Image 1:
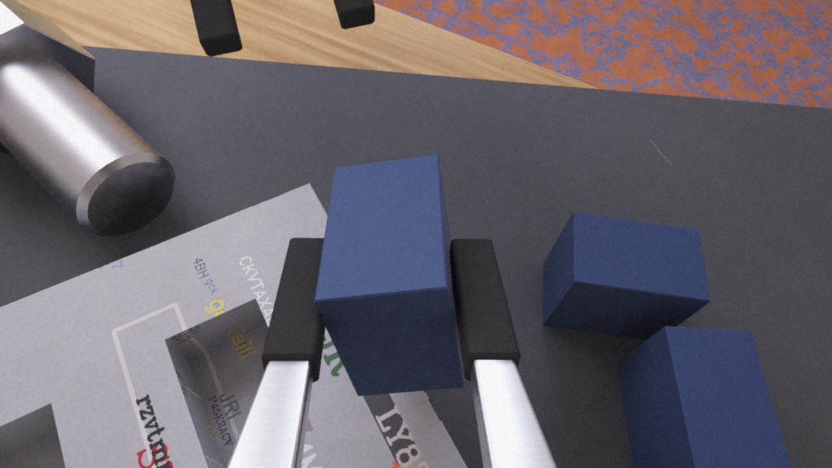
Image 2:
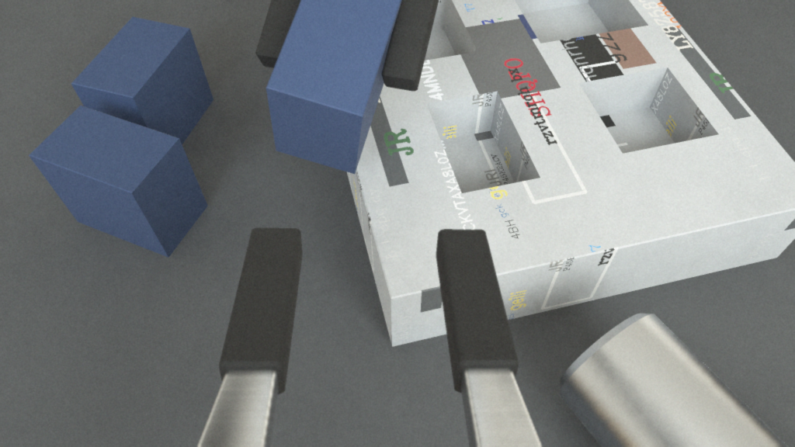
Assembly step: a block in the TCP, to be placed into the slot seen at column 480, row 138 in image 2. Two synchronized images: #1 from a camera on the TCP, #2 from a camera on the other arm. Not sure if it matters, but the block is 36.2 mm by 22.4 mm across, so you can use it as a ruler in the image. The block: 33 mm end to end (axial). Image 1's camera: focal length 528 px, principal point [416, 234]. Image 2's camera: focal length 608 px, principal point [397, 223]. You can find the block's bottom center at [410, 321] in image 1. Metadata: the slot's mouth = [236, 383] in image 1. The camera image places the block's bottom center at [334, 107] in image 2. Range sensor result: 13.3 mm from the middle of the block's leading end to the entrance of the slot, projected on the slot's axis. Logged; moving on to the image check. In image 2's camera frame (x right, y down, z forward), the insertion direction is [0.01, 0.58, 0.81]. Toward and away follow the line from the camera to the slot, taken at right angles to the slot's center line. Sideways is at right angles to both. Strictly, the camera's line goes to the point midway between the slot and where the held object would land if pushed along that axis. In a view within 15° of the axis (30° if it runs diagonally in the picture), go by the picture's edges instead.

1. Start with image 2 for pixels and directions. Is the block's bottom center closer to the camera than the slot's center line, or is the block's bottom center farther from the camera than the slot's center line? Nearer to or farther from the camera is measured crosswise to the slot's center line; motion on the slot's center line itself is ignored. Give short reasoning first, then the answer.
Image 2: bottom at [334, 107], slot at [480, 138]
Image 1: bottom at [410, 321], slot at [236, 383]
Let g be the gap along the axis, d the offset away from image 2's camera, and s the offset to the right in image 2
s ≈ -42.9 mm
In image 2 it looks 3.3 mm out along the axis: 0.7 g + 0.71 d + 0.12 s = 3.3
In image 1 it looks -17.0 mm out along the axis: 0.35 g - 0.77 d + 0.53 s = -17.0
Solving: g = 13.4 mm, d = -1.3 mm
Answer: closer
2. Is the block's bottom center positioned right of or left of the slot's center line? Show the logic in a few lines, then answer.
Bottom at [334, 107], slot at [480, 138]
Gap along the axis ≈ 13.3 mm
Pushed straight in, it lands at [338, 140]
Its miss has a component of 141.9 px left
Scale that way ≈ 3.31 px/mm
Offset = 141.9 / 3.31 = 42.9 mm
Answer: left
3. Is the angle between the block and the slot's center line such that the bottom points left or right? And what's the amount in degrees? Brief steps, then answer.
Bottom at [334, 107]
30 mm back along its center line: [337, 45]
If it were straight, that would be at [323, 17]
The difference has a component of 16.3 px right
At about 4.14 px/mm, that's 16.3 / 4.14 = 3.9 mm
Its back end leans asin(3.9 / 30) = 7° that way, so its bottom points left
Answer: left, 7 degrees
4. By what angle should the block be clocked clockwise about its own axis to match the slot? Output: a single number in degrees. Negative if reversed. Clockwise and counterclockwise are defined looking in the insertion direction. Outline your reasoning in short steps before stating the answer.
Across its bottom, its midline runs from [296, 96] to [372, 118]
Matched to the slot, that would run from [295, 113] to [373, 102]
So it's rolled about 28° clockwise
Answer: -28
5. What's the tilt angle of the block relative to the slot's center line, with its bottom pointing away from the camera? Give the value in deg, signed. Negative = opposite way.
17
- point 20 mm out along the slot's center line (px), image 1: [213, 358]
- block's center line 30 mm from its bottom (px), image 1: [386, 231]
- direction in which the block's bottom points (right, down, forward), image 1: [0.15, 0.69, 0.70]
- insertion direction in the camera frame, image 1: [-0.05, 0.50, 0.86]
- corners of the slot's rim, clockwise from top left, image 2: [426, 103], [497, 91], [540, 177], [461, 193]
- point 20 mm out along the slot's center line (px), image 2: [488, 88]
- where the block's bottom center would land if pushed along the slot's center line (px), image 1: [408, 339]
